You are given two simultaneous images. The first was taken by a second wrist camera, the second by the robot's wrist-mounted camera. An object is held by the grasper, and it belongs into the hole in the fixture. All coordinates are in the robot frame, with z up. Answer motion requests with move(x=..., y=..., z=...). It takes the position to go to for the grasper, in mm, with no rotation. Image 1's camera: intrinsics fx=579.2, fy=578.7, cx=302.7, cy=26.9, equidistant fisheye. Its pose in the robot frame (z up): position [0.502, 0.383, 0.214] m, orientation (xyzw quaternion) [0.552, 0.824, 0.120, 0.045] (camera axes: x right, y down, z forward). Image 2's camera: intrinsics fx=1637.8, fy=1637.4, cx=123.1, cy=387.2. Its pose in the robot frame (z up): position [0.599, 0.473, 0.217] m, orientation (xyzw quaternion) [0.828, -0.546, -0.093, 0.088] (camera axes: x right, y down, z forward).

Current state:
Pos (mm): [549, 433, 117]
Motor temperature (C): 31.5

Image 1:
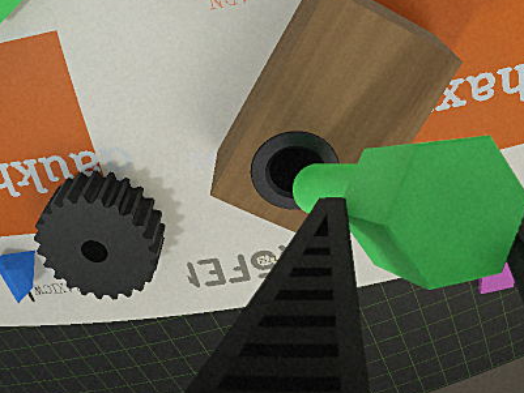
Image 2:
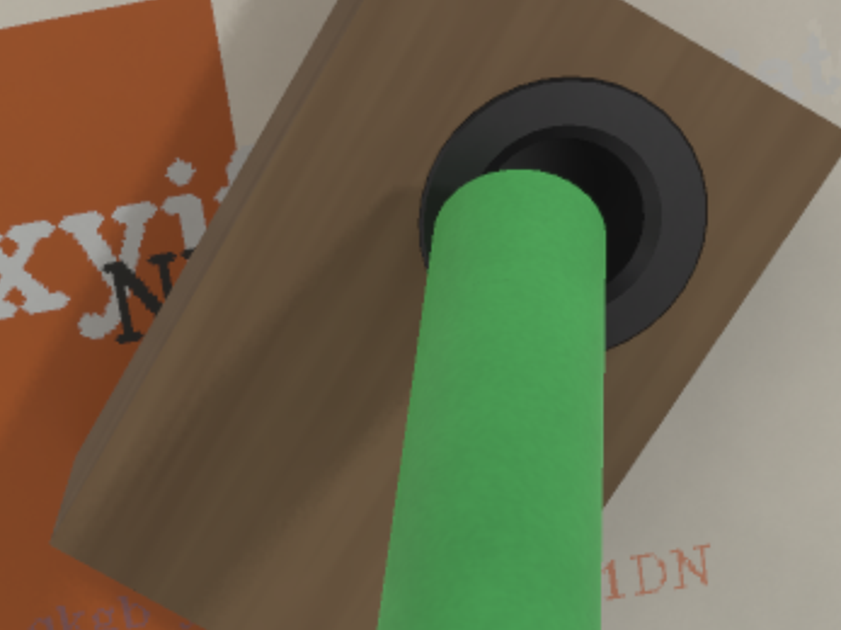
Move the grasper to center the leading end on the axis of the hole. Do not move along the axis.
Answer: move(x=552, y=427, z=117)
